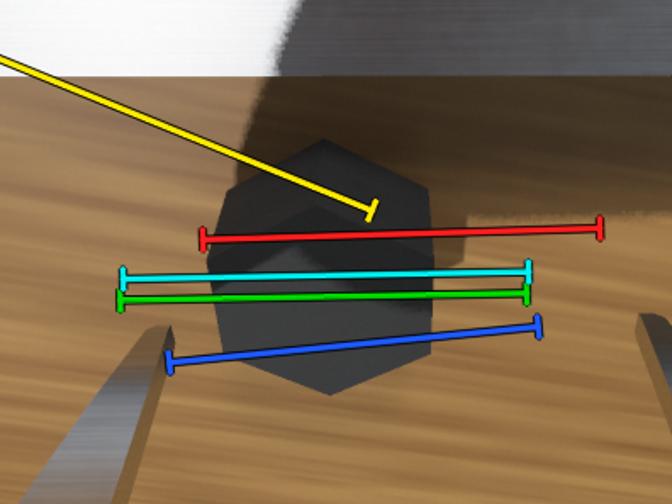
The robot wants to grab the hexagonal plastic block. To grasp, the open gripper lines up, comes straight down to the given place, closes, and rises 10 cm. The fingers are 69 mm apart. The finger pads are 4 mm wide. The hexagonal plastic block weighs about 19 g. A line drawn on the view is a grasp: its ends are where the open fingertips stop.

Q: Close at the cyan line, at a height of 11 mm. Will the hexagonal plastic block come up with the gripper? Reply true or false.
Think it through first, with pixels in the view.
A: Open fingertips: (123, 279) and (528, 271)
Way in: clear.
The fingers overlap it by 9 mm from their tips.
Width at the pads: 34 mm
Once gripped, the pads press on it head-on.
Weight: about 19 g
Center of mass: (327, 270), 0 mm horizontally from the middle of where it's gripped
The pads can hold that.
Answer: true
